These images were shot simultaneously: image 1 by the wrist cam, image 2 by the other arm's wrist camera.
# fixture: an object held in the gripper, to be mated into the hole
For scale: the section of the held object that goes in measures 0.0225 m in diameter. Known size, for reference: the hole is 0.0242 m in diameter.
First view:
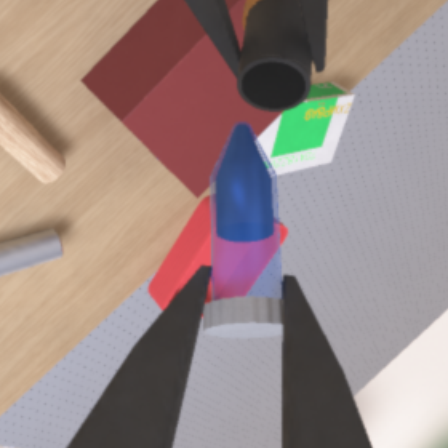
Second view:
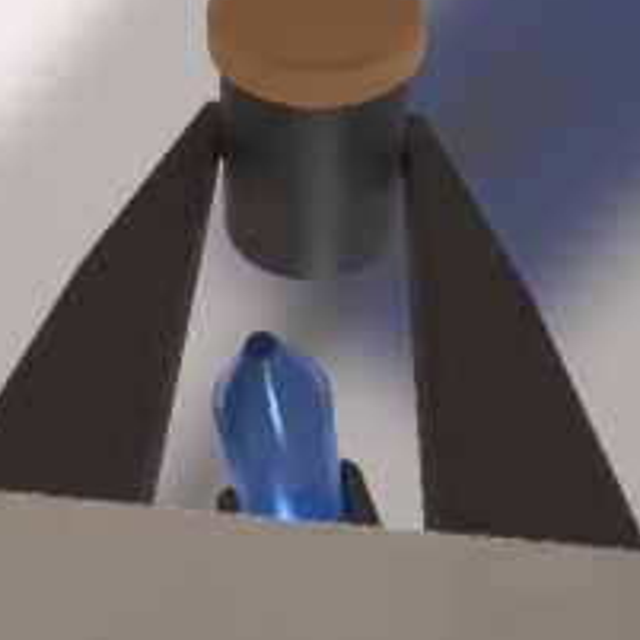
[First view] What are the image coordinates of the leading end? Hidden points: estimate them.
(241, 125)
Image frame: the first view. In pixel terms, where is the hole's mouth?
(273, 86)
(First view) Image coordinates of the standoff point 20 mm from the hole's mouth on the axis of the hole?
(268, 128)
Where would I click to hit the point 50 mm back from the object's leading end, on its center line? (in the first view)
(246, 261)
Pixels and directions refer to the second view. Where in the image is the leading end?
(260, 344)
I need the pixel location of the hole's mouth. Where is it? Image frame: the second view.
(309, 218)
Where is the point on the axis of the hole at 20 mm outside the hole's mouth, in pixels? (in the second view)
(307, 302)
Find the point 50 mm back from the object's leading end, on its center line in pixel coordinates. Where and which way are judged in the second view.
(285, 468)
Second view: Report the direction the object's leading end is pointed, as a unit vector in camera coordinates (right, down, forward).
[-0.12, -0.67, -0.74]
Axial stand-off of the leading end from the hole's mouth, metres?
0.023 m
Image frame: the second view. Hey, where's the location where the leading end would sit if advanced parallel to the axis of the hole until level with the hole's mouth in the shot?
(259, 247)
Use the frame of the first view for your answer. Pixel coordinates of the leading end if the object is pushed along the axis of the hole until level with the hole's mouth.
(248, 76)
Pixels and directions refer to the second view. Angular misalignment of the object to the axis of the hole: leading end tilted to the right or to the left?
left
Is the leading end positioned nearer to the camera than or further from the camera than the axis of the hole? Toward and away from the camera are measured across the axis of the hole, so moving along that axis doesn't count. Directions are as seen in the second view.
nearer
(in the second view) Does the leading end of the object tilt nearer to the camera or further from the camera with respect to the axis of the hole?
nearer
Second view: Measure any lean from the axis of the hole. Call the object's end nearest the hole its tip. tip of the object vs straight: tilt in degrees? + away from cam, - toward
-11°
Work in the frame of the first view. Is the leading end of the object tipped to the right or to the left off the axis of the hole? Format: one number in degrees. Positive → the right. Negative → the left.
-8
